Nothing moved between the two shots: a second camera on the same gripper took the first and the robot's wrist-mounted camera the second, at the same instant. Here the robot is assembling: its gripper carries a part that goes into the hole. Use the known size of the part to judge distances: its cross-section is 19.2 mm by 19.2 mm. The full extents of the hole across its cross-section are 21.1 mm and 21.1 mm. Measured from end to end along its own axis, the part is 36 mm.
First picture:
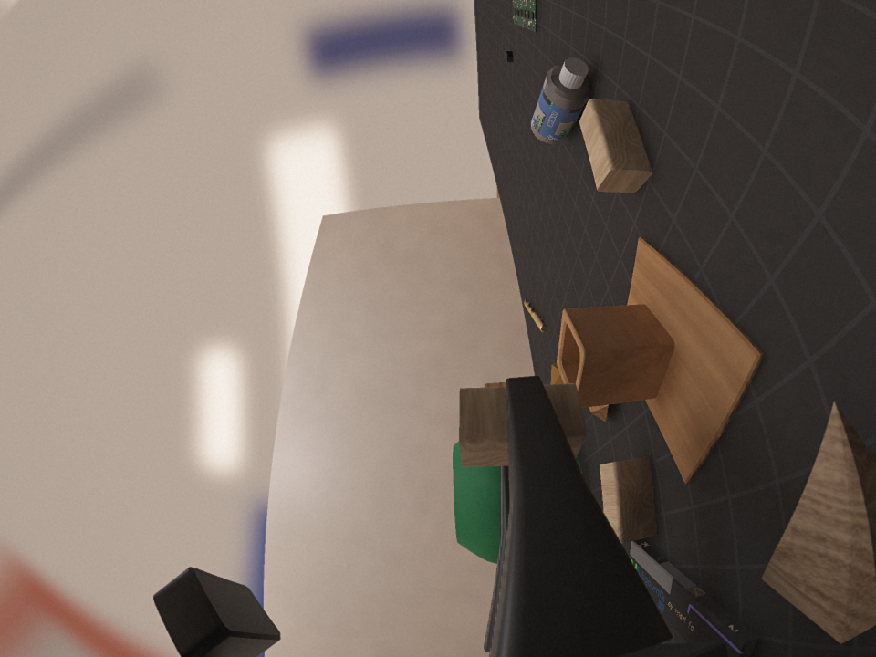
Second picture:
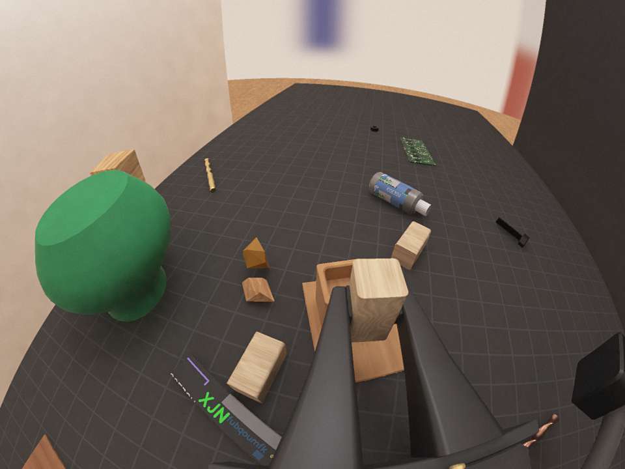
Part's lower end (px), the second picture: x=365, y=324
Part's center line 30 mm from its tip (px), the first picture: x=479, y=428
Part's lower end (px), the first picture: x=574, y=422
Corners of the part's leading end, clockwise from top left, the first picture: x=575, y=380, x=587, y=434, x=573, y=463, x=564, y=413
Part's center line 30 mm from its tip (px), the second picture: x=377, y=286
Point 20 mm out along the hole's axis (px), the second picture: x=348, y=256
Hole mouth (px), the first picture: x=568, y=358
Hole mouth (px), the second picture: x=345, y=279
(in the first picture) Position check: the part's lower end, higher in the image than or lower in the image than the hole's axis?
Lower
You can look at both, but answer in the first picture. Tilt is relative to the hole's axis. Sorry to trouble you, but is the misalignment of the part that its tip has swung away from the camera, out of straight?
No
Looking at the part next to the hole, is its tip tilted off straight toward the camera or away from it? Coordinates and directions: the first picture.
Its tip is tilted off toward the camera.
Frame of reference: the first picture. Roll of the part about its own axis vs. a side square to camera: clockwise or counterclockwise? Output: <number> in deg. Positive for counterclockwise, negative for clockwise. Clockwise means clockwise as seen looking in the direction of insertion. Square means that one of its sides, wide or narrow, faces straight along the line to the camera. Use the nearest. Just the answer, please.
30
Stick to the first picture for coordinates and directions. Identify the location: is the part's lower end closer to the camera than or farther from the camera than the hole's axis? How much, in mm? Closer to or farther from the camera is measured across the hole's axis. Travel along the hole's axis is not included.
Closer, 24.2 mm
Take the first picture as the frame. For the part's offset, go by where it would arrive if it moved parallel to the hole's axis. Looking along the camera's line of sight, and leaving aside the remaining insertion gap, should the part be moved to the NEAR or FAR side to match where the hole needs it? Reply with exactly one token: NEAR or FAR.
FAR
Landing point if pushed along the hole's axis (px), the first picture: x=594, y=420
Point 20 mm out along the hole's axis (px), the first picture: x=517, y=362
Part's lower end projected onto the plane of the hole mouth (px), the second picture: x=363, y=330
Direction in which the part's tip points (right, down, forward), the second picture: [0.00, 0.76, 0.65]
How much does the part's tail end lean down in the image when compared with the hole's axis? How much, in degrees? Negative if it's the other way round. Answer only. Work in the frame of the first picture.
-2
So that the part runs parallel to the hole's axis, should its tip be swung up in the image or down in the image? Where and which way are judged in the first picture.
Up
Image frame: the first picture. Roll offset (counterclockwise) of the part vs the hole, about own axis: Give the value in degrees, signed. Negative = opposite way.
-9
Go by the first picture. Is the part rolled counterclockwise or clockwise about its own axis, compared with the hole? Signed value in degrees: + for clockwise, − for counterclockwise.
9
